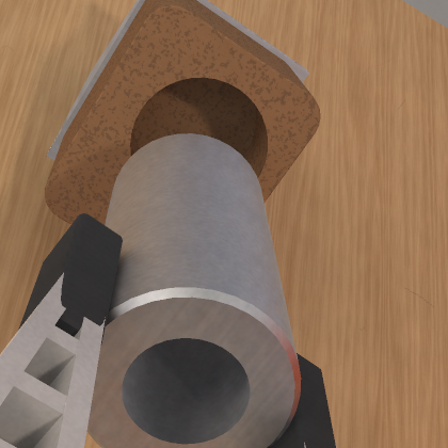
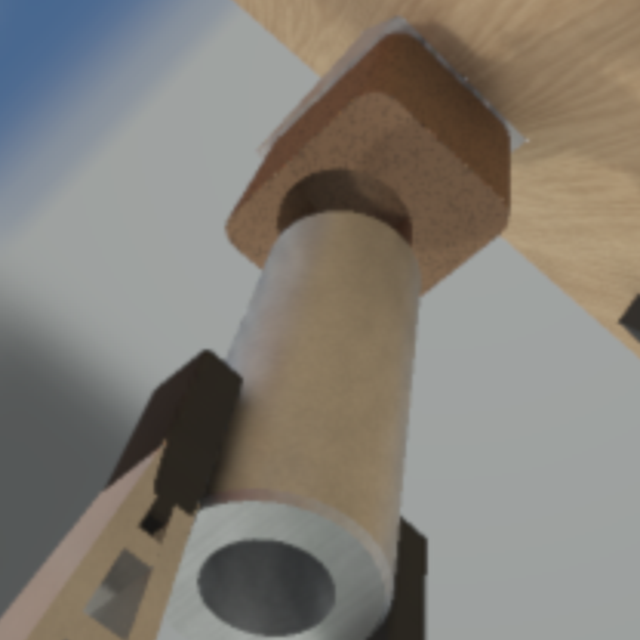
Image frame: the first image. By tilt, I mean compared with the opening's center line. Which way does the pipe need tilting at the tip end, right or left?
Left

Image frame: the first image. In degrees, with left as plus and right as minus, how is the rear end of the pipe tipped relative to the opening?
+3°

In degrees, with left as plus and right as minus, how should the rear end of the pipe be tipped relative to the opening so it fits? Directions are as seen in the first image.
-3°

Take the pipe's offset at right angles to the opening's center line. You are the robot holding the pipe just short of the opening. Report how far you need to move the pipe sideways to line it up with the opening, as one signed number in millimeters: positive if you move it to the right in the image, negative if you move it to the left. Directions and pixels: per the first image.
+5 mm

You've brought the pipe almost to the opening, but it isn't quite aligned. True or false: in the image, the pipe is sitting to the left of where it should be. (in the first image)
True

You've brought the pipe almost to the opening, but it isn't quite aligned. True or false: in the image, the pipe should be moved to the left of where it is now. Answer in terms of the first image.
False

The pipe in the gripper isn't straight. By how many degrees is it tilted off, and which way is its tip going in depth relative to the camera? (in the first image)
2°, tip toward the camera

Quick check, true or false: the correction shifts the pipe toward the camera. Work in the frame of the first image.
True

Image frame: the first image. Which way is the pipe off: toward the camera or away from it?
Away from the camera, 6 mm.
